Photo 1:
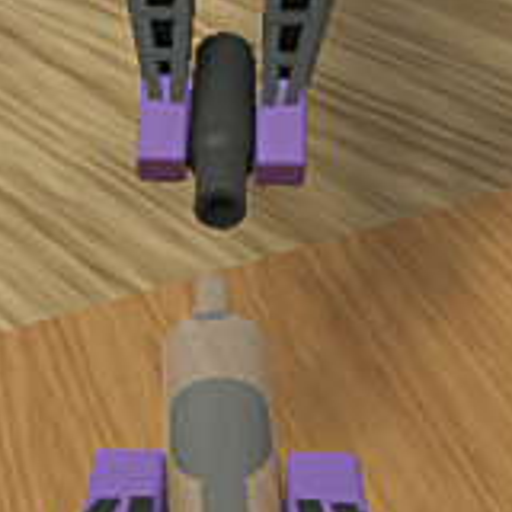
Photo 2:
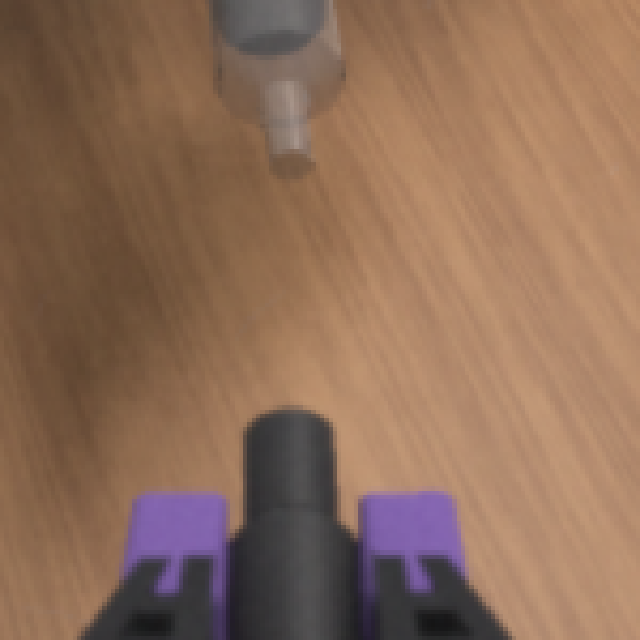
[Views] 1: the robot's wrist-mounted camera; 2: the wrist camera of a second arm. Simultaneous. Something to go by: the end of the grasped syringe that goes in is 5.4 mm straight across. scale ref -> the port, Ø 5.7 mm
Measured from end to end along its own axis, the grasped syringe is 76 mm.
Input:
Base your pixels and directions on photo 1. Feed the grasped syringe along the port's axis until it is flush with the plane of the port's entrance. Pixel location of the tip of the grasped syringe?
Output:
[214, 164]
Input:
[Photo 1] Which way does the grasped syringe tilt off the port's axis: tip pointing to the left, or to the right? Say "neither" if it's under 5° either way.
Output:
neither
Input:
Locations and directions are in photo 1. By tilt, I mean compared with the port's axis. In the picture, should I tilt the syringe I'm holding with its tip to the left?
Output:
No
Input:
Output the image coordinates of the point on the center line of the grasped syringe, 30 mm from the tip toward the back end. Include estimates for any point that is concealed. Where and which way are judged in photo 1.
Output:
[221, 447]
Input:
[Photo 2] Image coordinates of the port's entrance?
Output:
[289, 437]
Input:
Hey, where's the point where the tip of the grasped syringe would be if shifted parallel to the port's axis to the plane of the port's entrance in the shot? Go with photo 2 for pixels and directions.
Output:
[299, 369]
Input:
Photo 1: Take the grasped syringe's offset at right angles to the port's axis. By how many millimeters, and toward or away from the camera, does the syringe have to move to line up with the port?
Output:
9.3 mm away from the camera.
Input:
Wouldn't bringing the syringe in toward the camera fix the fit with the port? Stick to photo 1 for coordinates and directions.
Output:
No
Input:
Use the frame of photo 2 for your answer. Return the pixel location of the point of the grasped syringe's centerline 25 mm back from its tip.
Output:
[271, 10]
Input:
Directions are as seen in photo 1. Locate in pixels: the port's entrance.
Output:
[220, 209]
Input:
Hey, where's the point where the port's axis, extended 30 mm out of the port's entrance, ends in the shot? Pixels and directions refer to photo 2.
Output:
[282, 217]
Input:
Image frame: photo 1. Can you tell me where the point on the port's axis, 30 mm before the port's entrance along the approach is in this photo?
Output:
[216, 344]
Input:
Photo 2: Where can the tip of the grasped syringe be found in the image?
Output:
[291, 165]
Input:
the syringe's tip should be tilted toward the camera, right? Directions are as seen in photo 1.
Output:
yes
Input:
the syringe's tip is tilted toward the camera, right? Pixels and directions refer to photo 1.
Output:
no
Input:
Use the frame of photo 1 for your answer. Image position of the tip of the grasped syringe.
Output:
[210, 285]
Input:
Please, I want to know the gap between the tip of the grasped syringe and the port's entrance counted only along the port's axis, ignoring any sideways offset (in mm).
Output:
27.6 mm
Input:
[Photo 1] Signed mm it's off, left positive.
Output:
1.1 mm
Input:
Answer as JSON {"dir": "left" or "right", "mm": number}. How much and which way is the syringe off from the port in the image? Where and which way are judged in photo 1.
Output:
{"dir": "left", "mm": 1.1}
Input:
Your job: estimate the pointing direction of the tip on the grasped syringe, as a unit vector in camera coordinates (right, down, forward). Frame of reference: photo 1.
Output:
[-0.04, -0.59, 0.81]
